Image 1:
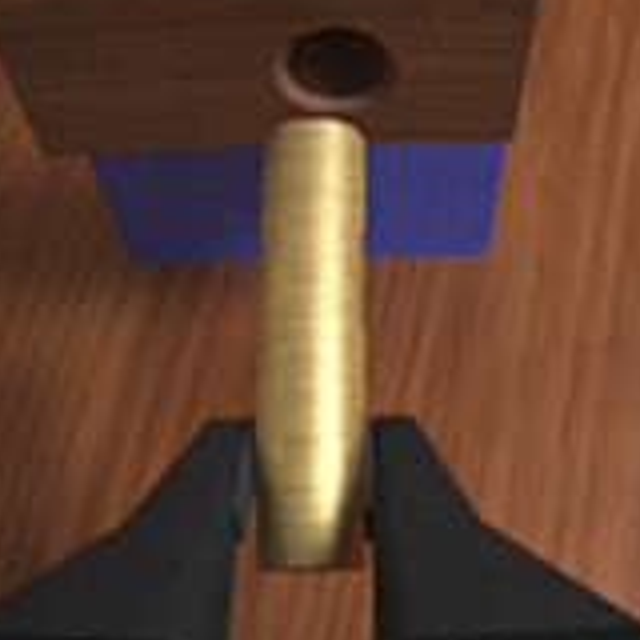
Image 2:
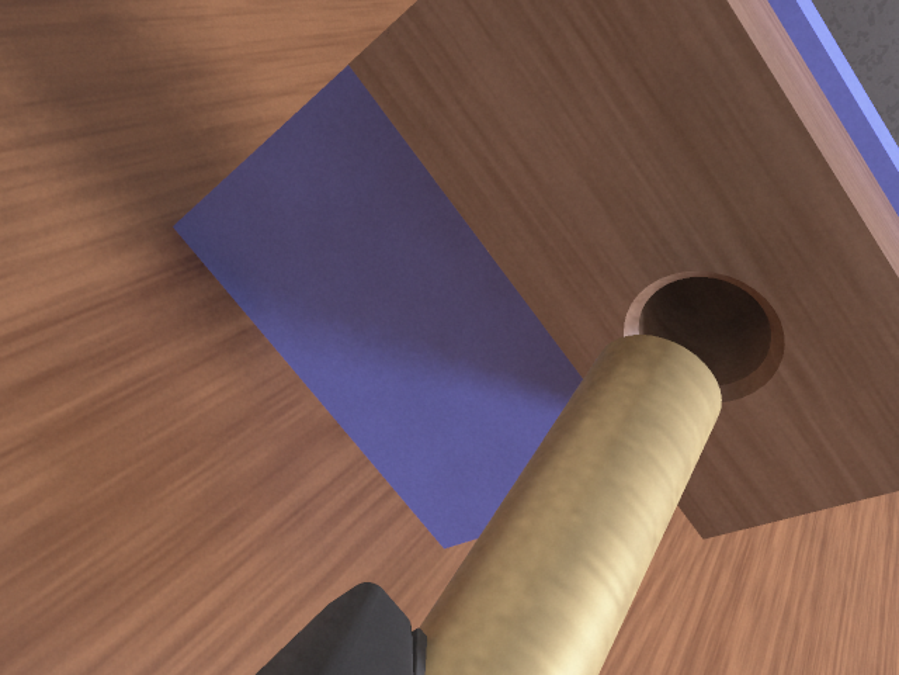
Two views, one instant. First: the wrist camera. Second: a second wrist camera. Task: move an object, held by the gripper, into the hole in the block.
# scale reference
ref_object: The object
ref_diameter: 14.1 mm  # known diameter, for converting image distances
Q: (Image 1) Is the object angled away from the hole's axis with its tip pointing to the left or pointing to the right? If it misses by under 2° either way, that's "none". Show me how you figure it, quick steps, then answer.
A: Tip at [314, 144]
50 mm back along its center line: [310, 497]
If it were straight, that would be at [303, 478]
The difference has a component of 6.4 px to the right
At about 8.14 px/mm, that's 6.4 / 8.14 = 0.8 mm
Its rear end leans asin(0.8 / 50) = 1° that way, so its tip points to the left
=> none
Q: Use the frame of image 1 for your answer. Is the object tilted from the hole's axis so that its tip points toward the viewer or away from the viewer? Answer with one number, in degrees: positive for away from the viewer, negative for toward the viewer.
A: -11
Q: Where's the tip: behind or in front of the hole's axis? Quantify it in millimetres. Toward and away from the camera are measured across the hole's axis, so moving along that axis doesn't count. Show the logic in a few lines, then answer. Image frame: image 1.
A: Image 1: tip at [314, 144], hole at [336, 71]
Image 2: tip at [656, 387], hole at [701, 339]
Let g be the gap along the axis, d the offset away from image 1's camera, and s the offset to the right in image 1
s ≈ -2.6 mm
In image 1 it looks 10.5 mm out along the axis: 0.71 g + 0.7 d + 0.01 s = 10.5
In image 2 it looks -3.3 mm across the axis (right is positive): -0.79 d + 0.61 s = -3.3
Solving: g = 12.7 mm, d = 2.2 mm
=> Behind, 2.2 mm
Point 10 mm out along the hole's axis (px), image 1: [334, 121]
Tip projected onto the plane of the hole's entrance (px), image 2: [675, 328]
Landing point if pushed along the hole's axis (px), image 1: [318, 80]
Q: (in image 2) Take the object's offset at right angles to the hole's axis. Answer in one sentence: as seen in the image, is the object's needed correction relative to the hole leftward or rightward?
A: Its needed correction is rightward.
